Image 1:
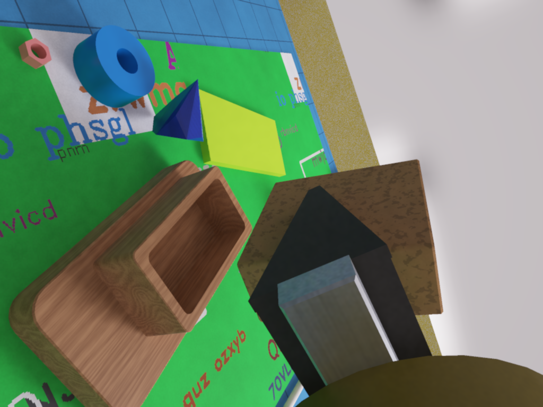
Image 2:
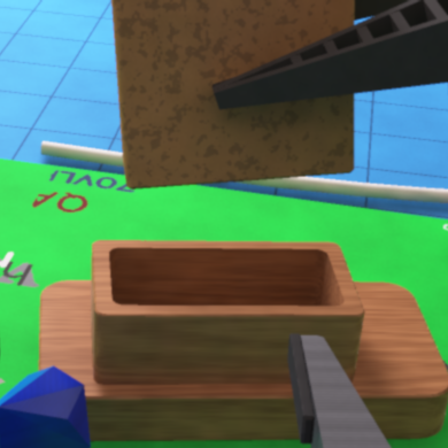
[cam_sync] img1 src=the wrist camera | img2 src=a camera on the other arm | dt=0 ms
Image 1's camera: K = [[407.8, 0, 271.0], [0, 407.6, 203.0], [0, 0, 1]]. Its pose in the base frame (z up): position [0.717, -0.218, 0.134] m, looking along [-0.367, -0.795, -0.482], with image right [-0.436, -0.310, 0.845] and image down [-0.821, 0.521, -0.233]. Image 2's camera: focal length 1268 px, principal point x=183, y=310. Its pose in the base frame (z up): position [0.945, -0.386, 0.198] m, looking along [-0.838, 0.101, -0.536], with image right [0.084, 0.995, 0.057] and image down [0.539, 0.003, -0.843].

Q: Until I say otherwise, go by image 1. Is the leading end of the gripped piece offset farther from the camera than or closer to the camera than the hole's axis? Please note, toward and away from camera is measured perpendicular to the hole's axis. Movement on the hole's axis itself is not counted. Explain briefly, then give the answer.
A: Image 1: leading end at x=268, y=244, hole at x=204, y=239
Image 2: leading end at x=235, y=167, hole at x=224, y=275
Let g be the gap along the axis, d the offset away from image 1's camera, and s the offset downward in image 1
s ≈ 8.1 mm
In image 1 it looks 23.7 mm out along the axis: 0.78 g + 0.63 d - 0.02 s = 23.7
In image 2 it looks 0.5 mm across the axis (right is positive): -0.94 d + 0.35 s = 0.5
Solving: g = 28.6 mm, d = 2.5 mm
Final answer: Farther
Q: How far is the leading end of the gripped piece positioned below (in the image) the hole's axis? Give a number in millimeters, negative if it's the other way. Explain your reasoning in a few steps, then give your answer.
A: Leading end at x=268, y=244, hole at x=204, y=239
Gap along the axis ≈ 28.6 mm
Pushed straight in, it lands at x=212, y=256
Its miss has a component of 18.9 px down in the image
Scale that way ≈ 2.33 px/mm
Offset = 18.9 / 2.33 = 8.1 mm
Final answer: 8.1
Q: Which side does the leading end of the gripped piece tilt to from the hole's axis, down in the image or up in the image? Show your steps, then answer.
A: Leading end at x=268, y=244
50 mm back along its center line: x=398, y=230
If it were straight, that would be at x=391, y=217
The difference has a component of 14.7 px down in the image
At about 2.88 px/mm, that's 14.7 / 2.88 = 5.1 mm
Its tail end leans asin(5.1 / 50) = 6° that way, so its leading end points up in the image
Final answer: Up
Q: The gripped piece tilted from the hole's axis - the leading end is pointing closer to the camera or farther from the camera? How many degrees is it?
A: Closer, 10°
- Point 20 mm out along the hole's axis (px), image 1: x=242, y=229
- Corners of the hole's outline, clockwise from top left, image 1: x=217, y=176, x=246, y=226, x=188, y=317, x=145, y=257
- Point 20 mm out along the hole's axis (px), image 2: x=229, y=210
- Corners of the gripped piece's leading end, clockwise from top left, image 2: x=125, y=161, x=332, y=146, x=352, y=173, x=129, y=189
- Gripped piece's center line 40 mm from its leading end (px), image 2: x=229, y=14
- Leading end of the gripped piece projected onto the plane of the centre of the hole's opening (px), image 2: x=227, y=260
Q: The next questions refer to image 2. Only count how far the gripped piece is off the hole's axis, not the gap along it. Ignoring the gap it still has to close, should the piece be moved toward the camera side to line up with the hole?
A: Yes
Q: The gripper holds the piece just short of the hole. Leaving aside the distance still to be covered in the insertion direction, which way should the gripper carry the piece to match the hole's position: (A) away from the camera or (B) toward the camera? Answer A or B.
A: B
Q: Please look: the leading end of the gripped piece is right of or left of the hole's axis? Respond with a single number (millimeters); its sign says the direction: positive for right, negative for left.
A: 0.5
